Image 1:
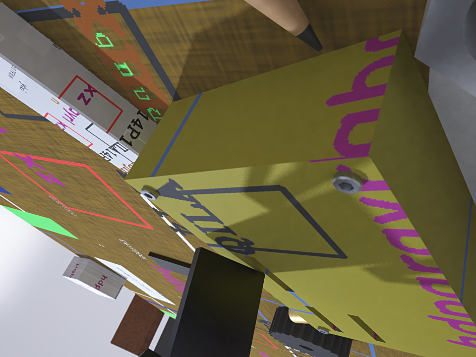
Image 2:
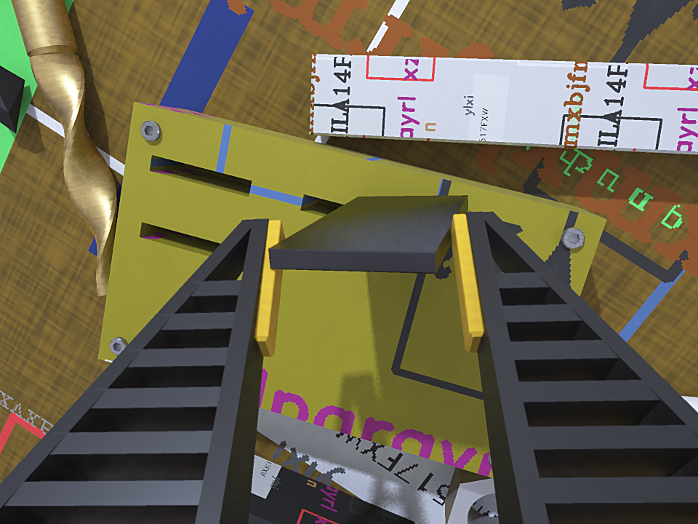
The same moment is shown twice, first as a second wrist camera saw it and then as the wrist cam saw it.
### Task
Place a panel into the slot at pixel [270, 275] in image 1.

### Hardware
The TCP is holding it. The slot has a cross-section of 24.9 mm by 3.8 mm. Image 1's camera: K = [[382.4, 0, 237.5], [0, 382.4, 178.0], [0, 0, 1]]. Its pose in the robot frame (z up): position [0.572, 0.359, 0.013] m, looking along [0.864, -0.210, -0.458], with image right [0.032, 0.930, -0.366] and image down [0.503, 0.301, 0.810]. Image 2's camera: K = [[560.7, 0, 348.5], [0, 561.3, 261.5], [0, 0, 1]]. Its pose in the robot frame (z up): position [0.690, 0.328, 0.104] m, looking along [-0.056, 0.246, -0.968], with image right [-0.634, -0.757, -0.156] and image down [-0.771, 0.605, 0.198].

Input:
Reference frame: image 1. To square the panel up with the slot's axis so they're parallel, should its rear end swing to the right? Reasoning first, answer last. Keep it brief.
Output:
Leading end at (231, 261)
20 mm back along its center line: (215, 329)
If it were straight, that would be at (205, 326)
The difference has a component of 10.8 px to the right
At about 3.58 px/mm, that's 10.8 / 3.58 = 3.0 mm
Its rear end leans asin(3.0 / 20) = 9° that way, so its leading end points to the left
Answer: no
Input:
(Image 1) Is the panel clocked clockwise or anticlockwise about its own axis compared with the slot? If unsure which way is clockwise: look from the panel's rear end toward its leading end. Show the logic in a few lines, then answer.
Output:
Across its leading end, its midline runs from (198, 247) to (262, 274)
Matched to the slot, that would run from (205, 246) to (255, 274)
So it's rolled about 16° anticlockwise
Answer: anticlockwise
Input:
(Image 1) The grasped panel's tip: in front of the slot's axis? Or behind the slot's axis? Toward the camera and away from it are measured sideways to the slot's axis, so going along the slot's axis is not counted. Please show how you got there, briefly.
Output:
Leading end at (231, 261), slot at (270, 275)
Gap along the axis ≈ 1.8 mm
Pushed straight in, it lands at (234, 255)
Its miss has a component of 4.0 px toward the viewer
Scale that way ≈ 0.92 px/mm
Offset = 4.0 / 0.92 = 4.3 mm
Answer: in front
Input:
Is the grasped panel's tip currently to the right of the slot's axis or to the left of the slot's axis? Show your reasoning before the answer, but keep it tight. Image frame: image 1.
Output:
Leading end at (231, 261), slot at (270, 275)
Gap along the axis ≈ 1.8 mm
Pushed straight in, it lands at (234, 255)
Its miss has a component of 41.2 px to the left
Scale that way ≈ 3.25 px/mm
Offset = 41.2 / 3.25 = 12.7 mm
Answer: left
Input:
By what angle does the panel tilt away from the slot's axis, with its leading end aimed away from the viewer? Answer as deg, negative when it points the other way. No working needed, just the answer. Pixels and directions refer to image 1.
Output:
-1
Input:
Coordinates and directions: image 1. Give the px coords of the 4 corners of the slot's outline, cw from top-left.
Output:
(243, 255), (253, 257), (295, 292), (286, 290)
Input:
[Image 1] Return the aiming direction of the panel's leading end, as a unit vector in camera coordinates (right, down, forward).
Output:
[0.22, -0.86, 0.46]
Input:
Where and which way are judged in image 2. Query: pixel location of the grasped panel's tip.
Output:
(411, 202)
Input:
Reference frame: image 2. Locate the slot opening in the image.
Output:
(354, 216)
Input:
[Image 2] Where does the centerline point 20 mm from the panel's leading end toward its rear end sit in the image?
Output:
(392, 220)
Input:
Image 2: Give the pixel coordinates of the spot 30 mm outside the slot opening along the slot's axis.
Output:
(329, 236)
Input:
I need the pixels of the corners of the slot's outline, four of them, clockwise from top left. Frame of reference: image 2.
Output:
(303, 194), (410, 221), (405, 238), (300, 210)
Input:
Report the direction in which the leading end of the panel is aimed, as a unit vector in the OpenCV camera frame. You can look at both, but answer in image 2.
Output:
[0.29, -0.26, 0.92]
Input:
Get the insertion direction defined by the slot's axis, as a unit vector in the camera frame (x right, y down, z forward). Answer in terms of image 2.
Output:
[0.16, -0.20, 0.97]
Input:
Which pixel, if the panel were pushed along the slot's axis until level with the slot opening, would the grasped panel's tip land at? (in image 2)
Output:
(412, 201)
